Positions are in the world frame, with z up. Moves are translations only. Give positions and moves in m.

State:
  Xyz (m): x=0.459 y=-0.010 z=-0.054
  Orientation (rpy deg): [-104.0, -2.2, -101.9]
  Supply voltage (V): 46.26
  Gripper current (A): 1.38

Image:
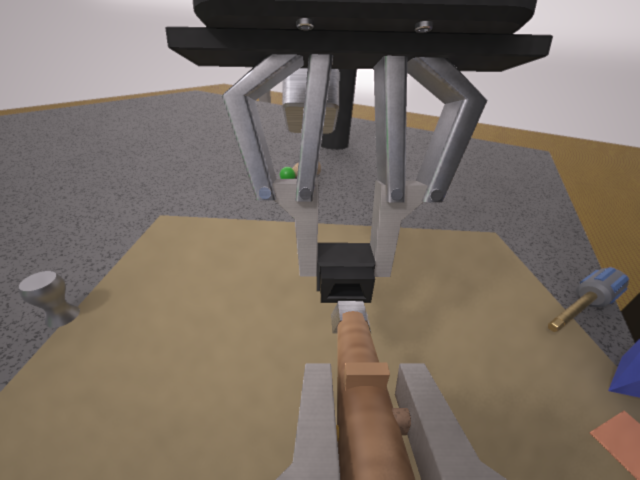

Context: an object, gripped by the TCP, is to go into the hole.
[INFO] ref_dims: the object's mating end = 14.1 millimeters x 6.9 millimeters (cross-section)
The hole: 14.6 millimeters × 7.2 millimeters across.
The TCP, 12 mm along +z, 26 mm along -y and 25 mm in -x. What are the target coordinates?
x=0.434 y=-0.036 z=-0.042
